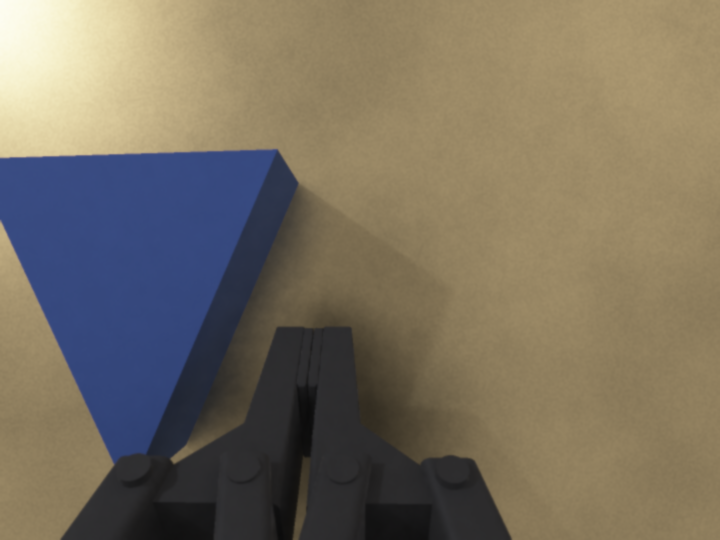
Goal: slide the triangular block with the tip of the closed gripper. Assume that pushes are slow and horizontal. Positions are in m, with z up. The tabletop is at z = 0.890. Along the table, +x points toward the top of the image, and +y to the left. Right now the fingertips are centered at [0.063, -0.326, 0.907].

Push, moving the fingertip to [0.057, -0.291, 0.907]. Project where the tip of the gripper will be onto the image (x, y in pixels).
[144, 395]

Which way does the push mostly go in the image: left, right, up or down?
left

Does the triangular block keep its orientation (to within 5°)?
No.
